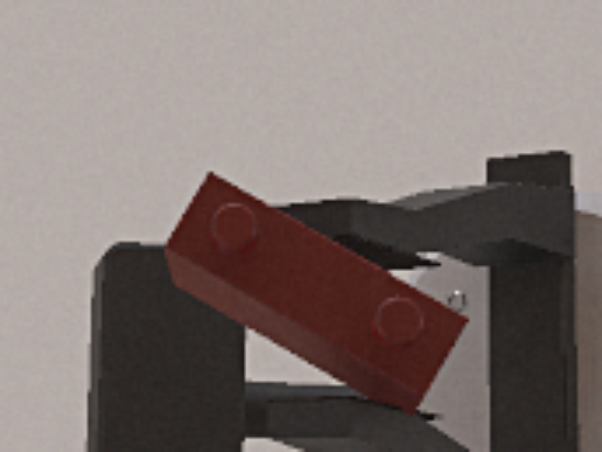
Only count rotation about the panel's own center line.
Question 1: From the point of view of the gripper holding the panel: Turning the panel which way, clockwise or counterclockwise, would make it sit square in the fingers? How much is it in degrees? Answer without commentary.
clockwise, 29.3°
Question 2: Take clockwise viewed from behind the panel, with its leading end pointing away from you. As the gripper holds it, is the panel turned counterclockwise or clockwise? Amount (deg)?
counterclockwise, 29.3°
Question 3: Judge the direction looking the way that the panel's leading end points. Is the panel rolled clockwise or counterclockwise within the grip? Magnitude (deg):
counterclockwise, 29.3°
